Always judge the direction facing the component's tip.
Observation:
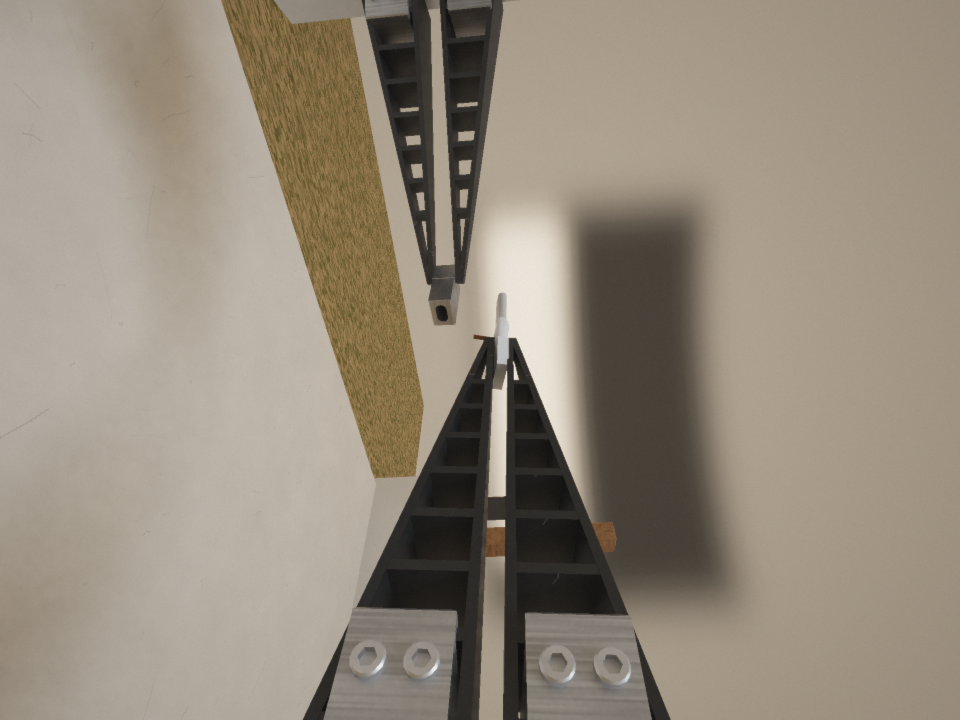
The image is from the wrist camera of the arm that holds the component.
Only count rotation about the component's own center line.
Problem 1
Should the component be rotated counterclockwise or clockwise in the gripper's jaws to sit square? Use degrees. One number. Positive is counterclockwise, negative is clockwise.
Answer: -10
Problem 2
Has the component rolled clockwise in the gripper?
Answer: no
